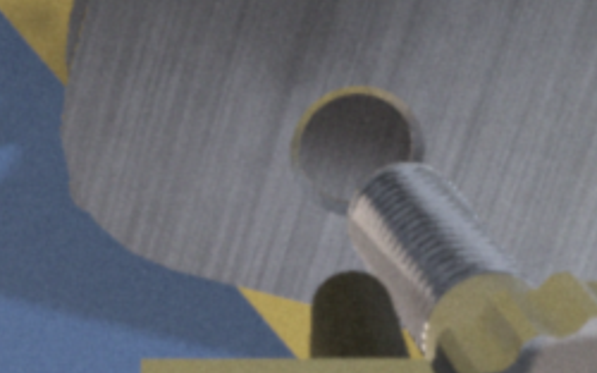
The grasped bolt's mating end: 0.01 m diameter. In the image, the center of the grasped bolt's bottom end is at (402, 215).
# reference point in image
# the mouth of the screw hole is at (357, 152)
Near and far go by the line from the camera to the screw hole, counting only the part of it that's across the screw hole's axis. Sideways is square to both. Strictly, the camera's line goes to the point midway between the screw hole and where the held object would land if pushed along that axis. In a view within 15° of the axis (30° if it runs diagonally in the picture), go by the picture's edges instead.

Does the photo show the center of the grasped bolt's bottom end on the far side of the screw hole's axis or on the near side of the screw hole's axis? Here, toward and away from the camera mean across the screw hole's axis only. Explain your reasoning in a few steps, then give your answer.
Leading end at (402, 215), screw hole at (357, 152)
Gap along the axis ≈ 28.9 mm
Pushed straight in, it lands at (361, 125)
Its miss has a component of 22.1 px to the near side
Scale that way ≈ 9.72 px/mm
Offset = 22.1 / 9.72 = 2.3 mm
Answer: Near side
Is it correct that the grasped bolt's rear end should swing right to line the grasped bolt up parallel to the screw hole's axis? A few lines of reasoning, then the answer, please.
Leading end at (402, 215)
30 mm back along its center line: (499, 349)
If it were straight, that would be at (462, 343)
The difference has a component of 31.2 px right
At about 14.12 px/mm, that's 31.2 / 14.12 = 2.2 mm
Its rear end leans asin(2.2 / 30) = 4° that way, so its leading end points left
Answer: No
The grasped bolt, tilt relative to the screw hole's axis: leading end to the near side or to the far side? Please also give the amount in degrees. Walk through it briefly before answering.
If it were straight, the grasped bolt would be seen about 20° from end-on
It's seen about 23° from end-on
Its rear end leans 23 - 20 = 3° to the far side, so its leading end points to the near side
Answer: Near side, 3°
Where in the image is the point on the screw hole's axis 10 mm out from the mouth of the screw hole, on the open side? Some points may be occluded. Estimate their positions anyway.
(370, 181)
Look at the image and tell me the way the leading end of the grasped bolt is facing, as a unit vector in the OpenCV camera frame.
[-0.13, -0.37, 0.92]
